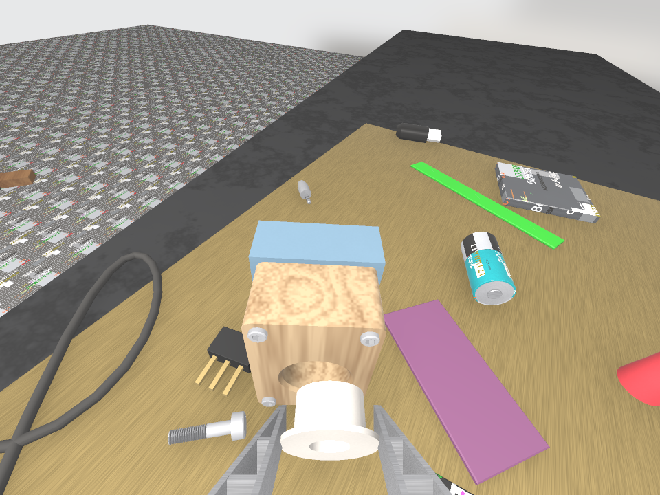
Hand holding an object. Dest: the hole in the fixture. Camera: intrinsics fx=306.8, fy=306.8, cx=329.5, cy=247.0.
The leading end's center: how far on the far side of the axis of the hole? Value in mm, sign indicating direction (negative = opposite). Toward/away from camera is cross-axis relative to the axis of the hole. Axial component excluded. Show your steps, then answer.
Leading end at (330, 395), hole at (315, 379)
Gap along the axis ≈ 6.6 mm
Pushed straight in, it lands at (330, 379)
Its miss has a component of 0.2 px toward the camera
Scale that way ≈ 1.05 px/mm
Offset = 0.2 / 1.05 = 0.2 mm
Final answer: -0.2
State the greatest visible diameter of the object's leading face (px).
67 px
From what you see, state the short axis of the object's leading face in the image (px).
28 px
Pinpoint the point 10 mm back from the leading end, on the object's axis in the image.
(330, 422)
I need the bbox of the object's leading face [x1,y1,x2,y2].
[296, 380, 363, 408]
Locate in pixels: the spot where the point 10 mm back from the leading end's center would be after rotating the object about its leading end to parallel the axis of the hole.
(330, 422)
